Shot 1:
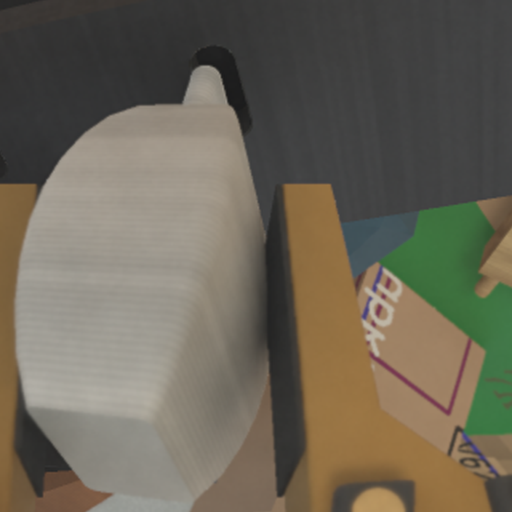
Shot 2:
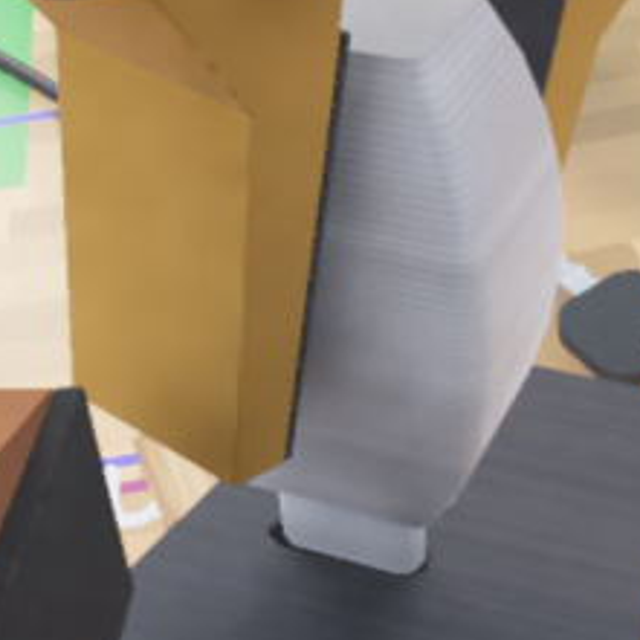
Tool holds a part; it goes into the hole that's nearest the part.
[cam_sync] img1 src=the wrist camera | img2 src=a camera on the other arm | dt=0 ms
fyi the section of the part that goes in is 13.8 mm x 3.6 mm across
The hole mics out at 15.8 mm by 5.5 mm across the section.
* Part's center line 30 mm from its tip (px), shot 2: (334, 264)
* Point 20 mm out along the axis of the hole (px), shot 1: (225, 209)
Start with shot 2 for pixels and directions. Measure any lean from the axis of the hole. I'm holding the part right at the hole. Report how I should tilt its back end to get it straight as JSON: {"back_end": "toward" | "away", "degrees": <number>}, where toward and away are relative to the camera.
{"back_end": "away", "degrees": 11.0}
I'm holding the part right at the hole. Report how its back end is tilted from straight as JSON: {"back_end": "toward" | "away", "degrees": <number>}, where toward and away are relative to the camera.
{"back_end": "toward", "degrees": 11.0}
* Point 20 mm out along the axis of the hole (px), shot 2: (355, 347)
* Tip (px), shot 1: (214, 104)
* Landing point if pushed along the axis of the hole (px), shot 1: (214, 101)
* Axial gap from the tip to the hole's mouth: 0.5 mm
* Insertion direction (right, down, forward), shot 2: [-0.06, 0.82, 0.56]
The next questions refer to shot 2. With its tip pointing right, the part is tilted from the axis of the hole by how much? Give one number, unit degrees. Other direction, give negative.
+4.1
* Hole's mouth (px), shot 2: (350, 544)
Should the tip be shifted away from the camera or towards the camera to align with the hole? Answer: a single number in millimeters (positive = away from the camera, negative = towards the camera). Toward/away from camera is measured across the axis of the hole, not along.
+1.4
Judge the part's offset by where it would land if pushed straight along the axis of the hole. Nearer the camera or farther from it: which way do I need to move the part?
Farther from it.
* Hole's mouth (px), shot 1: (222, 95)
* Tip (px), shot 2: (353, 547)
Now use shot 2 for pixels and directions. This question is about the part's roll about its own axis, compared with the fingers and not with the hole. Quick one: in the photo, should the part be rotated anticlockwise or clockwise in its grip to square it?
It should be rotated clockwise in its grip.
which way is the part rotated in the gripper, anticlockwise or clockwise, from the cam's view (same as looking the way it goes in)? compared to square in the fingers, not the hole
anticlockwise
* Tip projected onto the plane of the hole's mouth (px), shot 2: (353, 552)
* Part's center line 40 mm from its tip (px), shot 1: (139, 373)
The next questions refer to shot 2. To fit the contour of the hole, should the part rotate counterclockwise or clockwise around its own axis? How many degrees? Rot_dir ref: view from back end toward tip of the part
Counterclockwise, 1.5 degrees
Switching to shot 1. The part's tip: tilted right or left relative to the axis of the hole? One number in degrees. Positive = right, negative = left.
+11.4
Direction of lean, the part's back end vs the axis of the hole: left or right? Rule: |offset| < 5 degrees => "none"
Left
